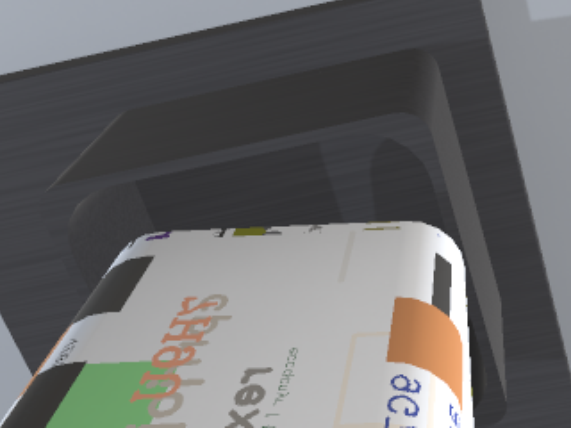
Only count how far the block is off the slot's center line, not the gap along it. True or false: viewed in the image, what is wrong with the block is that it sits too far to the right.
True
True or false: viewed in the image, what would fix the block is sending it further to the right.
False
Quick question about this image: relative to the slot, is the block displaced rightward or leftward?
It's displaced rightward.
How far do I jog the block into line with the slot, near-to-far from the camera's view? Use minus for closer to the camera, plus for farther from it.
-8.4 mm
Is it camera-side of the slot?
No.
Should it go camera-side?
Yes.
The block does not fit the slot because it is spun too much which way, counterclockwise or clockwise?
clockwise
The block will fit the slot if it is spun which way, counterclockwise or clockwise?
counterclockwise
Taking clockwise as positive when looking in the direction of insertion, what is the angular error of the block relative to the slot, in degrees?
10°
